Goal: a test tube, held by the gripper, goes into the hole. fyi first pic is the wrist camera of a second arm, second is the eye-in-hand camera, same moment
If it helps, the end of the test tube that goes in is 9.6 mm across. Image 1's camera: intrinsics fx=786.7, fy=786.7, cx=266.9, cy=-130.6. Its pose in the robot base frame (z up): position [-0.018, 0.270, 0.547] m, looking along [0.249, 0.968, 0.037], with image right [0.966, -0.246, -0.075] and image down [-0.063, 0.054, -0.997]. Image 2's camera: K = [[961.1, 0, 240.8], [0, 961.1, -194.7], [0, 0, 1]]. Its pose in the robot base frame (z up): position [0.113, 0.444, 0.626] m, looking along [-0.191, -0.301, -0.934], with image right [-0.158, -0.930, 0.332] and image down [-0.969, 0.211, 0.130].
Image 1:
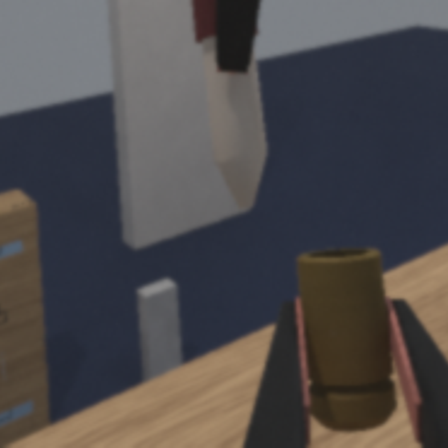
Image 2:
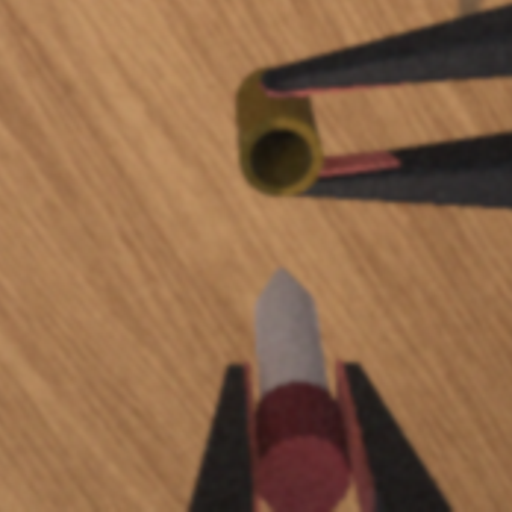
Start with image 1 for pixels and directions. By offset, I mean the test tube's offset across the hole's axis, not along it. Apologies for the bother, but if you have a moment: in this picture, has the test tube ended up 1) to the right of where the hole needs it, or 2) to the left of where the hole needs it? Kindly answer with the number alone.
2
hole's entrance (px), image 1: [338, 253]
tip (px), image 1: [245, 207]
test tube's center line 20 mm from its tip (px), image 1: [232, 90]
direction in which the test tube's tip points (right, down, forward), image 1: [0.13, 0.93, -0.33]
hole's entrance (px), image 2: [281, 158]
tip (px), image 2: [281, 274]
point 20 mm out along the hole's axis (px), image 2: [291, 223]
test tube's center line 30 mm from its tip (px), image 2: [297, 423]
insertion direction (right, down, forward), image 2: [-0.03, -0.11, 0.99]
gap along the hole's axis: 8 mm
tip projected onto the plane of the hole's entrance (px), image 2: [277, 244]
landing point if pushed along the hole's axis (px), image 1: [248, 260]
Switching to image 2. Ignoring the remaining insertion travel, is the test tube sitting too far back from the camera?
Yes.
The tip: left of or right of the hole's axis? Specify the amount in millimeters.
left, 3 mm
